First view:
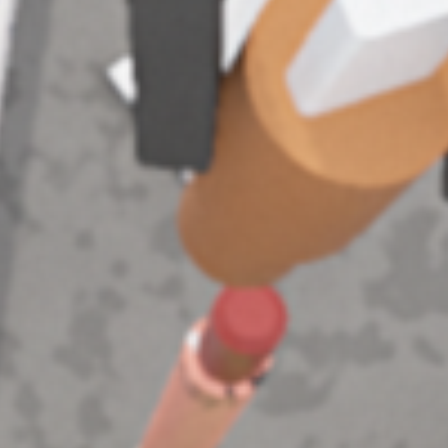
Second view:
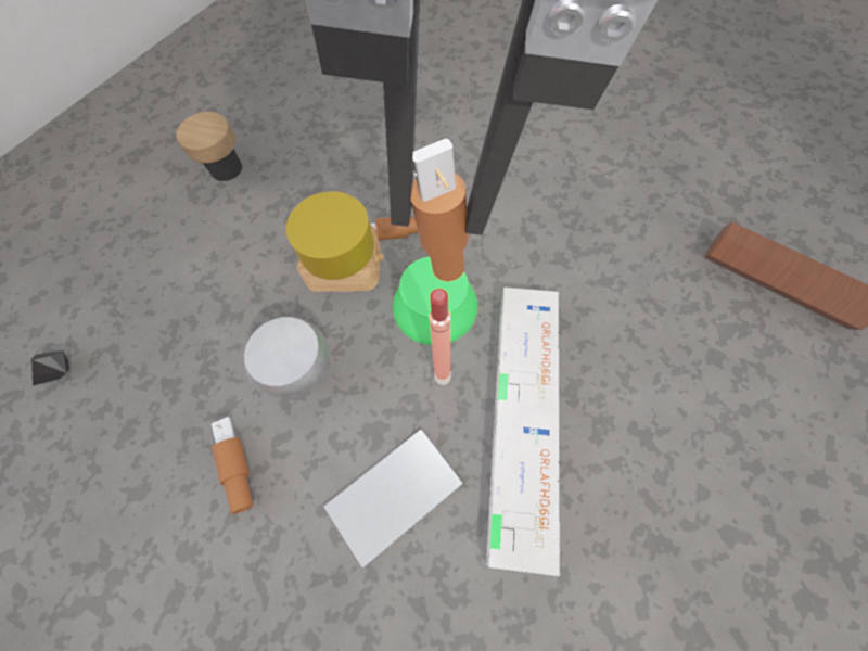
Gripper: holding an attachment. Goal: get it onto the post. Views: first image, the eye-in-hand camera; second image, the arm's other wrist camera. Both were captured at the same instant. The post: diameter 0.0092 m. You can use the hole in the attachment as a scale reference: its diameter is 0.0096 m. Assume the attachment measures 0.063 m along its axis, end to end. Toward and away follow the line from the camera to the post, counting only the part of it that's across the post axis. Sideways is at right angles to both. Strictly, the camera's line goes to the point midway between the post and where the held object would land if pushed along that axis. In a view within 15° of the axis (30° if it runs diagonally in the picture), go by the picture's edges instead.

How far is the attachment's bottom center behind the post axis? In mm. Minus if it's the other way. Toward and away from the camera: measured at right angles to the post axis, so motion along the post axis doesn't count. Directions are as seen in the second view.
-2.6
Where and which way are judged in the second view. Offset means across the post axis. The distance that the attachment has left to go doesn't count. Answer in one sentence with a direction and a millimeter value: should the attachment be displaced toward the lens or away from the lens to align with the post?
It should be displaced 2.6 mm away from the lens.
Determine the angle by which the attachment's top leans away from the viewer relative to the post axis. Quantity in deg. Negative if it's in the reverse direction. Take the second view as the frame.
1
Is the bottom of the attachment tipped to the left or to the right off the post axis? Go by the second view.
Right
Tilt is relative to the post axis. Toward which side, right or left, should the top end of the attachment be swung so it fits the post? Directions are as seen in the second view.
right
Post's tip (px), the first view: (251, 313)
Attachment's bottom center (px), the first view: (242, 224)
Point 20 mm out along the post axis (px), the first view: (276, 270)
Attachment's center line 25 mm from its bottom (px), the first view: (298, 151)
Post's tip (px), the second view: (438, 294)
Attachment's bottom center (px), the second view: (448, 268)
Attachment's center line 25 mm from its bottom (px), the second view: (443, 231)
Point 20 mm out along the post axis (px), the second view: (437, 273)
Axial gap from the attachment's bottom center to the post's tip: 28.0 mm
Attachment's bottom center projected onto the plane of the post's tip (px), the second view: (448, 299)
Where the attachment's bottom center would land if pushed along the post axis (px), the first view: (213, 290)
